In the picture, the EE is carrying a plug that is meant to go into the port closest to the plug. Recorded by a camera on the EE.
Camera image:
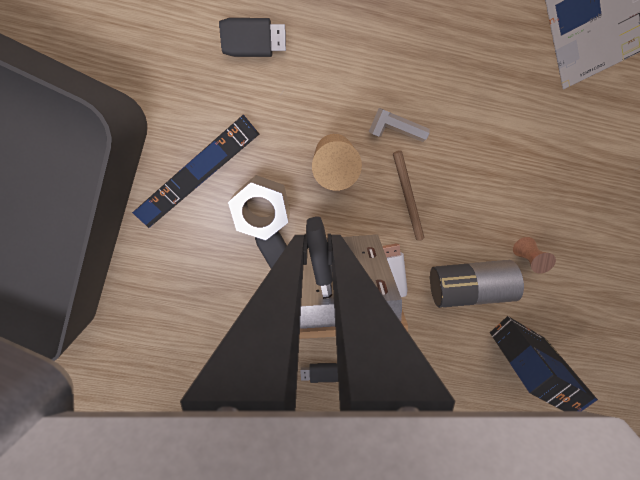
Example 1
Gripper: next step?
Tilt the plug's back end 6 deg right, pivoting on its tip. Shift the plug 1 mm away from the camera. Then push it straight in.

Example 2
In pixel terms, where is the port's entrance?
(327, 290)

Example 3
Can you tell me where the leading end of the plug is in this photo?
(327, 289)

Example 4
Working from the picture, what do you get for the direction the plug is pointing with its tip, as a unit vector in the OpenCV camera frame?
[0.18, 0.89, 0.41]

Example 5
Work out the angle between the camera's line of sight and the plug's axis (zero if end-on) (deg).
56

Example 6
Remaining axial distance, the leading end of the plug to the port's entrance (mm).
1 mm

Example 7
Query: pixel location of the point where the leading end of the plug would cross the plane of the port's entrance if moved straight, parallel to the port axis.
(327, 291)

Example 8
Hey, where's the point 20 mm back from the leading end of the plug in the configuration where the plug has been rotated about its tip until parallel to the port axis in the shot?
(324, 257)
